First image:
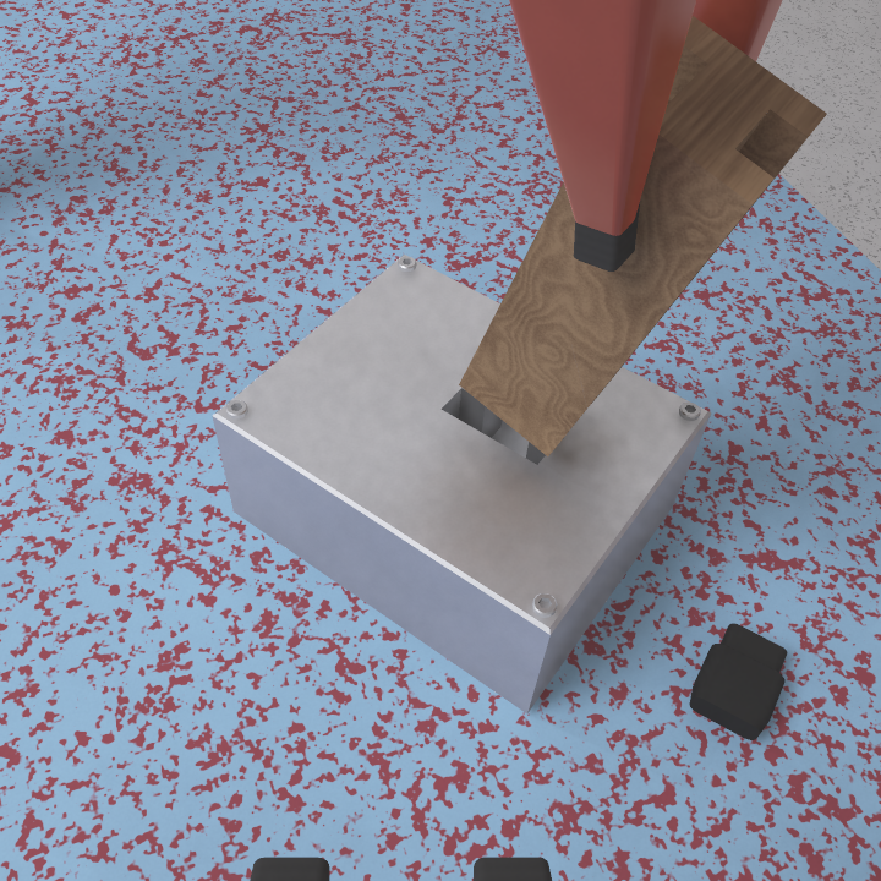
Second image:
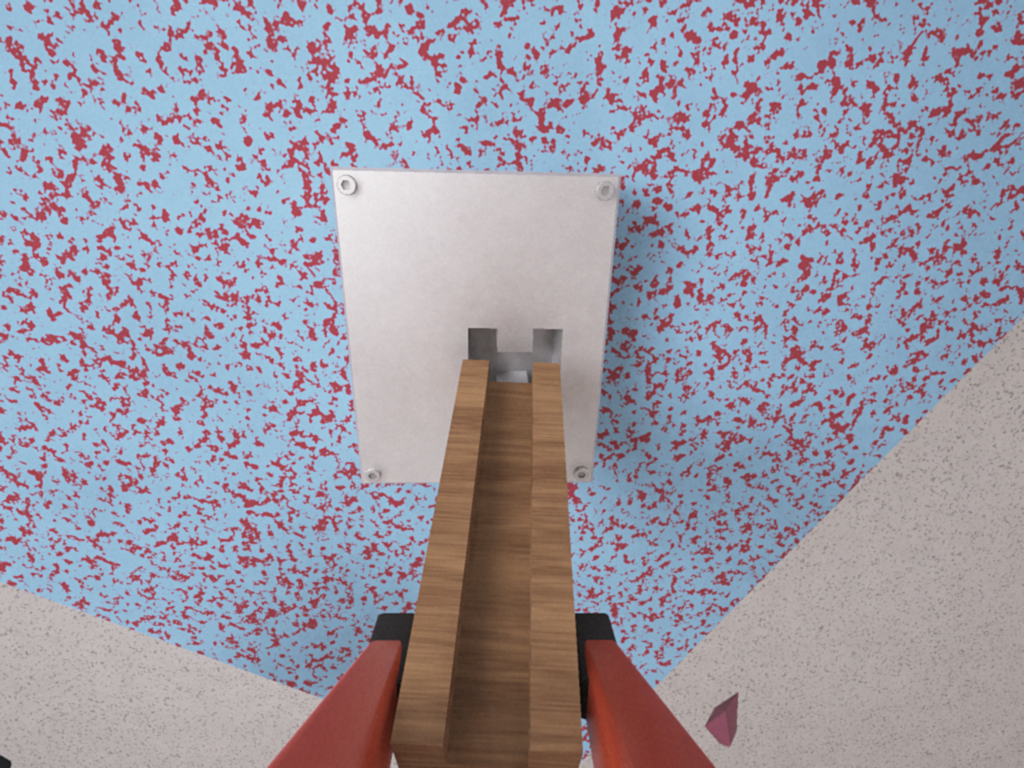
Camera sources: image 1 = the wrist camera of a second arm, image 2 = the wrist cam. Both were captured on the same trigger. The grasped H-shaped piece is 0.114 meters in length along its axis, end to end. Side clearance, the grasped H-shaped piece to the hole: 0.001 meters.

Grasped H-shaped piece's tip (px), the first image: (534, 384)
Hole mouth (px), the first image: (519, 401)
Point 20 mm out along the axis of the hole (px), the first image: (527, 357)
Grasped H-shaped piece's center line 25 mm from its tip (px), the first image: (563, 342)
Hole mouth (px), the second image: (514, 373)
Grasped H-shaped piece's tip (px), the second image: (510, 398)
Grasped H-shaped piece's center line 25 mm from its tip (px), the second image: (507, 447)
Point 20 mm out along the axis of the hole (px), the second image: (517, 393)
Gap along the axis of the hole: 13.1 mm
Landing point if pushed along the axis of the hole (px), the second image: (508, 384)
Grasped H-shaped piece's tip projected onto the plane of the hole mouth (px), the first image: (529, 413)
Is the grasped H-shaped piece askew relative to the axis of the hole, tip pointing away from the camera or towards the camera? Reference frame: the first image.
Away
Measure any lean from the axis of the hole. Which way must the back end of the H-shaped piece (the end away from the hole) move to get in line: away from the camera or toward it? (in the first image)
Away from the camera
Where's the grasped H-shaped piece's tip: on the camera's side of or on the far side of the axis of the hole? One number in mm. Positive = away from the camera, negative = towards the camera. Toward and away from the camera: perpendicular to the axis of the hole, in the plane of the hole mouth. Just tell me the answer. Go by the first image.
-4.0
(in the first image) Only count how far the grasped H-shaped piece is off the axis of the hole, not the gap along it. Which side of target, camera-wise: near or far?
Near.
